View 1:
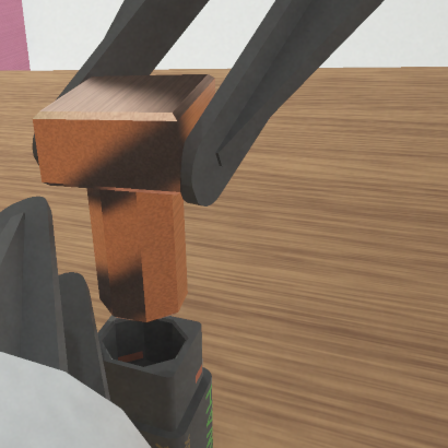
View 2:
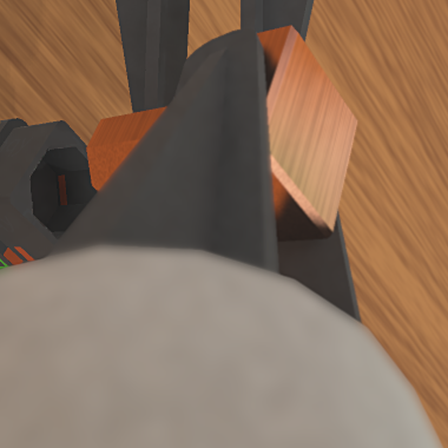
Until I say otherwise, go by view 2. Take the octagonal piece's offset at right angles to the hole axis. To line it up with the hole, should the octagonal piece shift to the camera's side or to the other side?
the camera's side
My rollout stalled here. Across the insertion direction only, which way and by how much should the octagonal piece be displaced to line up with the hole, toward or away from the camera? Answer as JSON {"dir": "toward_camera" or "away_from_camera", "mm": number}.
{"dir": "toward_camera", "mm": 1.0}
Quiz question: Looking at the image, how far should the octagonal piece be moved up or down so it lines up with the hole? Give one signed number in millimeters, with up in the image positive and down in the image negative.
-4.6 mm
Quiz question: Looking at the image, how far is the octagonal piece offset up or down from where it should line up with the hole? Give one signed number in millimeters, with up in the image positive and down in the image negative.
+4.6 mm
